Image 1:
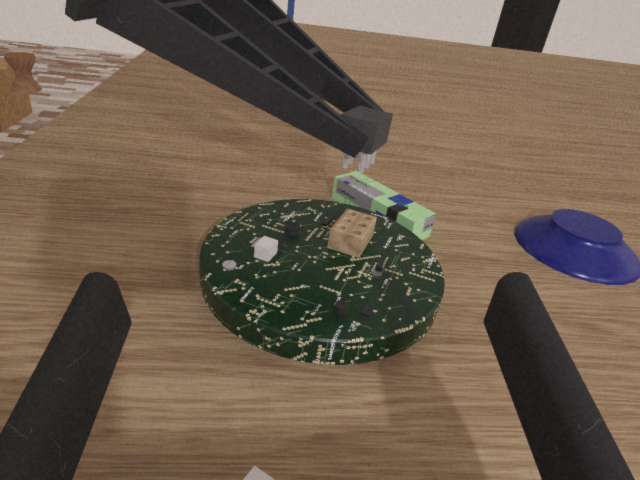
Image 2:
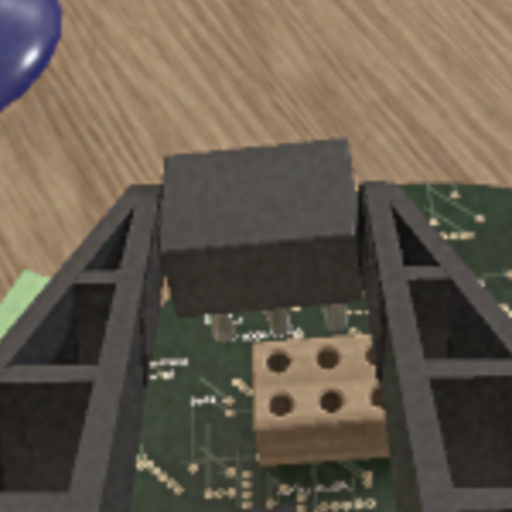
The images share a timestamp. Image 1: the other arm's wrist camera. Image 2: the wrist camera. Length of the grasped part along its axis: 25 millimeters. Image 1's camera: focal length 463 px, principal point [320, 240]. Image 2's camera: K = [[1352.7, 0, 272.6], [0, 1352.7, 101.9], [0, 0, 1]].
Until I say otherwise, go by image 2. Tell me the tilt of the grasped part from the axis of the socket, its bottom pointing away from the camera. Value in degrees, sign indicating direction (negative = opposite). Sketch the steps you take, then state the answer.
Bottom at [279, 304]
20 mm back along its center line: [260, 215]
If it were straight, that would be at [269, 214]
The difference has a component of 0.4 px away from the camera
At about 5.78 px/mm, that's 0.4 / 5.78 = 0.1 mm
Its rear end leans asin(0.1 / 20) = 0° that way
=> 0
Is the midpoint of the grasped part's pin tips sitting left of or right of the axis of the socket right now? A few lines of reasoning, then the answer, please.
Bottom at [279, 304], socket at [329, 378]
Gap along the axis ≈ 26.9 mm
Pushed straight in, it lands at [291, 407]
Its miss has a component of 40.5 px left
Scale that way ≈ 6.33 px/mm
Offset = 40.5 / 6.33 = 6.4 mm
=> left
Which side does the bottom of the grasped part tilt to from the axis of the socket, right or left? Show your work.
Bottom at [279, 304]
20 mm back along its center line: [260, 215]
If it were straight, that would be at [269, 214]
The difference has a component of 9.8 px left
At about 7.56 px/mm, that's 9.8 / 7.56 = 1.3 mm
Its rear end leans asin(1.3 / 20) = 4° that way, so its bottom points right
=> right
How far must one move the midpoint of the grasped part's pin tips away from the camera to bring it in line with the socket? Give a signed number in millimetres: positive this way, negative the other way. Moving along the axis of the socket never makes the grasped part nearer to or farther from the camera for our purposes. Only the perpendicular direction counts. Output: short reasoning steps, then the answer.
Image 2: bottom at [279, 304], socket at [329, 378]
Image 1: bottom at [358, 164], socket at [354, 222]
Let g be the gap along the axis, d the offset away from image 2's camera, and s the offset to the right in image 2
s ≈ -6.4 mm
In image 2 it looks 10.7 mm out along the axis: 0.55 g + 0.83 d + 0.02 s = 10.7
In image 1 it looks 27.1 mm out along the axis: 0.88 g - 0.1 d - 0.47 s = 27.1
Solving: g = 26.8 mm, d = -4.7 mm
=> 4.7
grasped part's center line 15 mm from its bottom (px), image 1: [364, 134]
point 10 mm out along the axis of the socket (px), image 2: [326, 342]
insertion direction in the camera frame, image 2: [0.07, 0.70, 0.71]
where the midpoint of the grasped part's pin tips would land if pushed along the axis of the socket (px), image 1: [349, 214]
